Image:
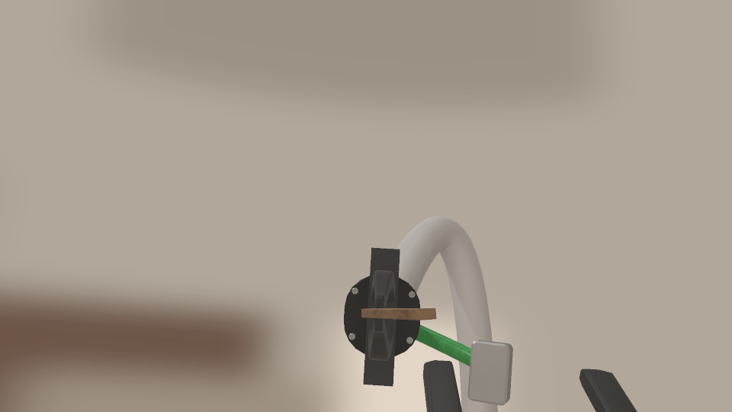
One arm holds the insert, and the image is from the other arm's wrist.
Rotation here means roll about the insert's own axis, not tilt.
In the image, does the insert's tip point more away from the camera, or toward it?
toward
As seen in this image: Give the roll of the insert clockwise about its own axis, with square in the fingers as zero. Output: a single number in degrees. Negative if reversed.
-6.9
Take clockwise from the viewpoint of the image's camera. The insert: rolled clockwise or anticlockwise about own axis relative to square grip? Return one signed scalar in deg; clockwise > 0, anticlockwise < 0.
-6.9
